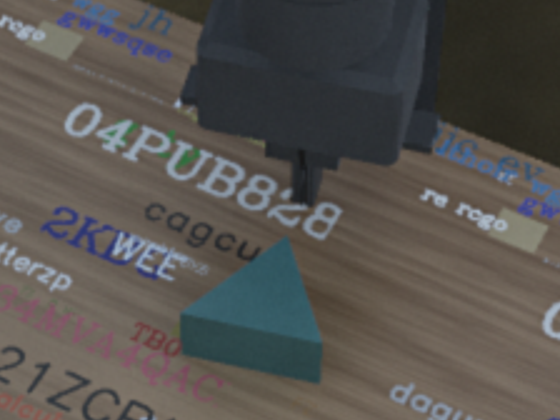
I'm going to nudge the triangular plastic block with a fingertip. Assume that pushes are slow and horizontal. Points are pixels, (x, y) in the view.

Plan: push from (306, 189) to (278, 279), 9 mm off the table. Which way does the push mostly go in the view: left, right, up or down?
down

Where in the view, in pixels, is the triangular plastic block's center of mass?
(262, 317)

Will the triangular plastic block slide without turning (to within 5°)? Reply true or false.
true
